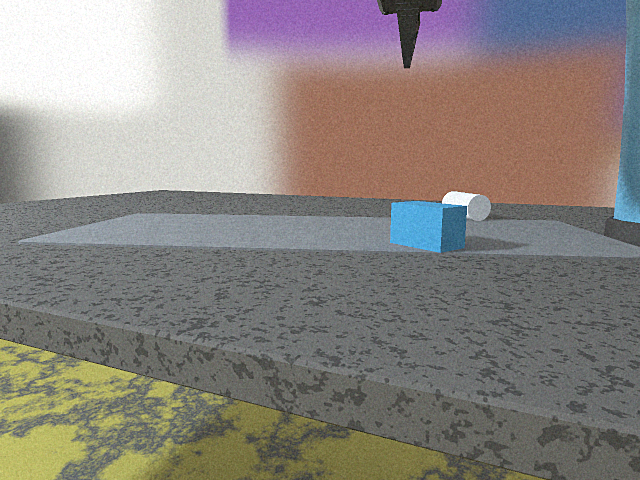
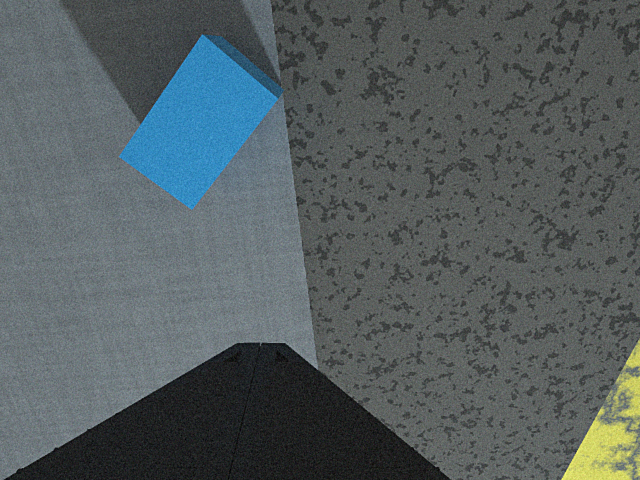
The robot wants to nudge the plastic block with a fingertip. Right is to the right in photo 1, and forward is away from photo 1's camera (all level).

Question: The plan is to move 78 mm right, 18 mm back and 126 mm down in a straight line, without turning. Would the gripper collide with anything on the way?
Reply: No.
